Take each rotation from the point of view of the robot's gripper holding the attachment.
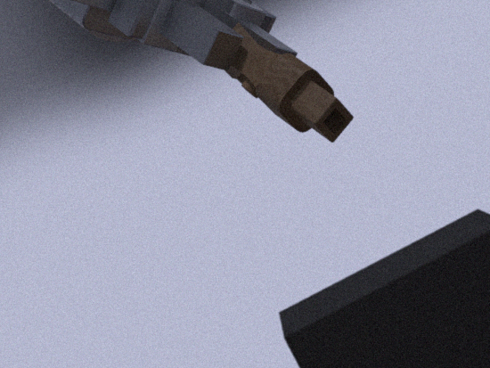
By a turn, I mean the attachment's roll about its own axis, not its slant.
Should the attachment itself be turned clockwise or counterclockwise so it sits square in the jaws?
clockwise

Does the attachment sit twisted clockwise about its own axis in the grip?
no
